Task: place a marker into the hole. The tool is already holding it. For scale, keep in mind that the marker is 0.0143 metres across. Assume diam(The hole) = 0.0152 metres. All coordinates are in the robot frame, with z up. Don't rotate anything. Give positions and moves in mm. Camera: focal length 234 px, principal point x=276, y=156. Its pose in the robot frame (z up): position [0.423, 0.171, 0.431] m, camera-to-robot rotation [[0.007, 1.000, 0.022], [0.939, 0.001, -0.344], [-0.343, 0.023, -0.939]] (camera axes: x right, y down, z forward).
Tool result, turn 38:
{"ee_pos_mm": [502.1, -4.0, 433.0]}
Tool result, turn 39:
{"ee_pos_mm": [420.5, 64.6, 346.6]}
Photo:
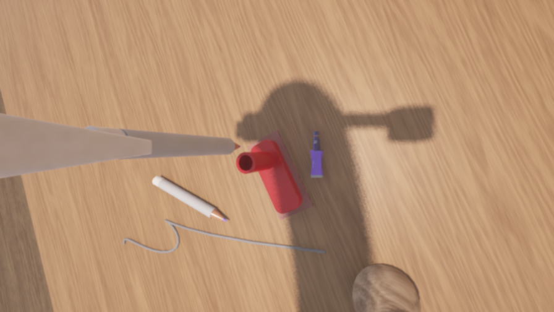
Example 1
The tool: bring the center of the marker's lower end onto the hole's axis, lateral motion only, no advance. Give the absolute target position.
[436.3, 66.7, 346.6]
